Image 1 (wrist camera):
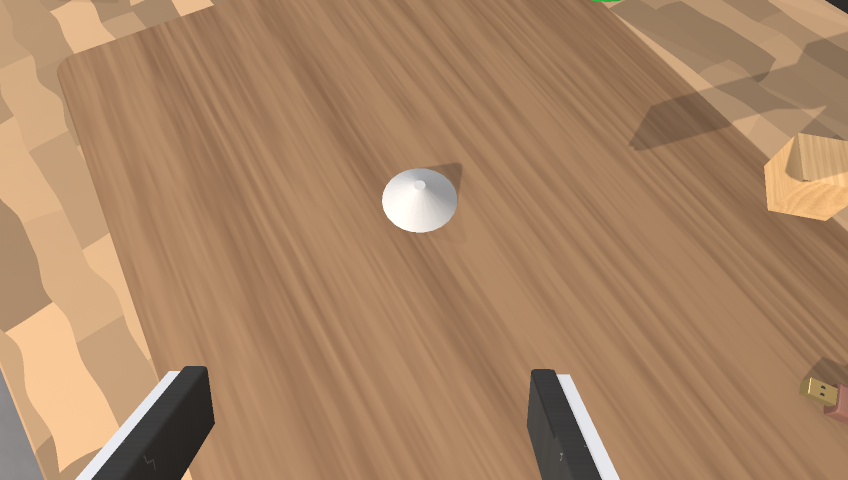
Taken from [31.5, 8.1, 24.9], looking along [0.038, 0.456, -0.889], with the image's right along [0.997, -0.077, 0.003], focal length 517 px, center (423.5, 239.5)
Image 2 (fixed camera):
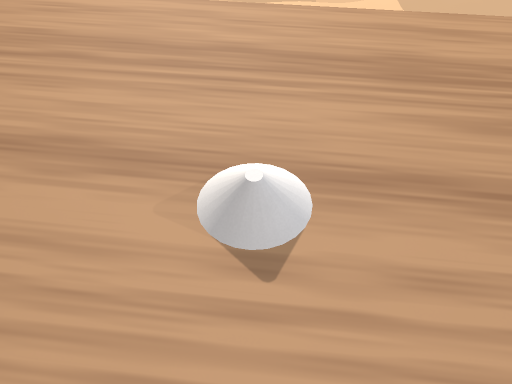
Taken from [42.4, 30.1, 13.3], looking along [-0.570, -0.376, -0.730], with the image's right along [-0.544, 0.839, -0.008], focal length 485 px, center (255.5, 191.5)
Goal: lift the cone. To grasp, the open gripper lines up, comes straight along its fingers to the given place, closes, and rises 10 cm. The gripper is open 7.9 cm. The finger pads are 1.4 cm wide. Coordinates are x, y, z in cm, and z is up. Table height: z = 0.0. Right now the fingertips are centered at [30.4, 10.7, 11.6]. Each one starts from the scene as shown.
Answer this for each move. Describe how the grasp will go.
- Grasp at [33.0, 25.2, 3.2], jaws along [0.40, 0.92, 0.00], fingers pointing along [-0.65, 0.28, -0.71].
The fingers miss it, and close on air.
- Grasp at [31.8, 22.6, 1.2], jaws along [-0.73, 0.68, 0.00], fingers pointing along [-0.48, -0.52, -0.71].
It slips out of the fingers as they lift.
